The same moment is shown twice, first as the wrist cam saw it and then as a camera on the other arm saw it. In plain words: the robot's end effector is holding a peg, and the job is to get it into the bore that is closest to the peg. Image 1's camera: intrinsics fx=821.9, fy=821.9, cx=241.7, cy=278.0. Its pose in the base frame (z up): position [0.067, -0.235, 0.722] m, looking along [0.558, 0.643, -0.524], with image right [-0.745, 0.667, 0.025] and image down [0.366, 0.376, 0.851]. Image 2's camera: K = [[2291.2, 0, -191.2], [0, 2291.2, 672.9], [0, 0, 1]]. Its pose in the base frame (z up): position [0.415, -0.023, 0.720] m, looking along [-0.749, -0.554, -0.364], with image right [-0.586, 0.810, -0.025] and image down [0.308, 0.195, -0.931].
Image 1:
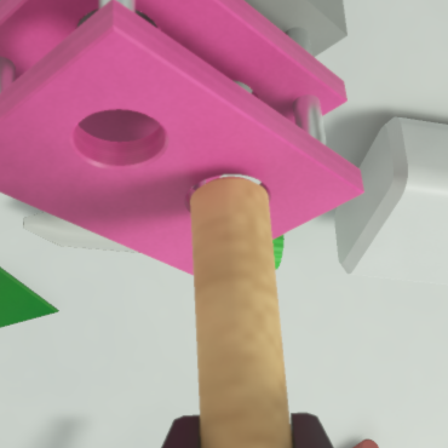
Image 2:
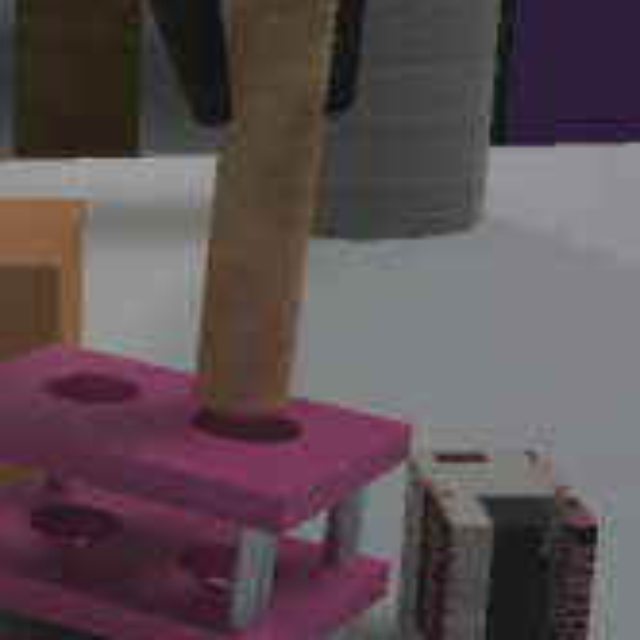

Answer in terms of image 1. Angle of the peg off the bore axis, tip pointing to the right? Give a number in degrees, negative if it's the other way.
1.0
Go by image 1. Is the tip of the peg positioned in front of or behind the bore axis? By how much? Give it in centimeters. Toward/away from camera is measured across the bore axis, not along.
0.36 cm in front
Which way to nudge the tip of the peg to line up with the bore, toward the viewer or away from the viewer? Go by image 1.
Away
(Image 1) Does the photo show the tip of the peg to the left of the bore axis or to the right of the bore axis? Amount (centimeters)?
0.03 cm right
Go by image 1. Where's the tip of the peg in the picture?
x=228, y=194
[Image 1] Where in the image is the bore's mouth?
x=227, y=199
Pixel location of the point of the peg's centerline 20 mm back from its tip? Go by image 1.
x=236, y=302
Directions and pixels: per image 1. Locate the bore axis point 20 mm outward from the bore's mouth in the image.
x=237, y=305
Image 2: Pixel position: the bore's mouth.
x=247, y=425
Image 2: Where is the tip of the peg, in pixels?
x=239, y=407
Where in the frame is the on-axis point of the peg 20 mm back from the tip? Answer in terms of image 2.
x=255, y=261
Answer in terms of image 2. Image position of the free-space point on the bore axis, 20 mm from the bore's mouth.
x=267, y=278
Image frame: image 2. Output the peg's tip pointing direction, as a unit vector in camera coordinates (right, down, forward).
[-0.03, 0.91, 0.41]
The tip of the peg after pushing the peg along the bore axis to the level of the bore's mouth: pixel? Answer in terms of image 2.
x=238, y=416
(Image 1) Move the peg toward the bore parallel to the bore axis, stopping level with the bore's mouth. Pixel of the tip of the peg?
x=228, y=187
